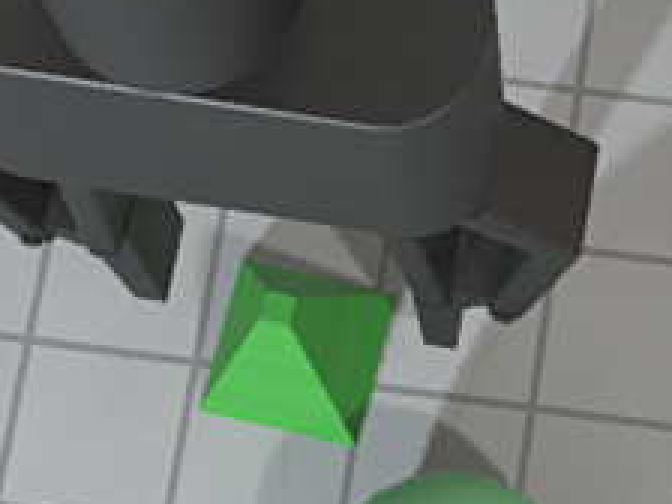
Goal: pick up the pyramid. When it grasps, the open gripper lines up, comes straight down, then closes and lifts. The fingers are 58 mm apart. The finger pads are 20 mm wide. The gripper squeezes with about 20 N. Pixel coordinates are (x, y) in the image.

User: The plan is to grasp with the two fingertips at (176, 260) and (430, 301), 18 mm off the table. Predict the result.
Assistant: It's held firmly, and lifts cleanly.
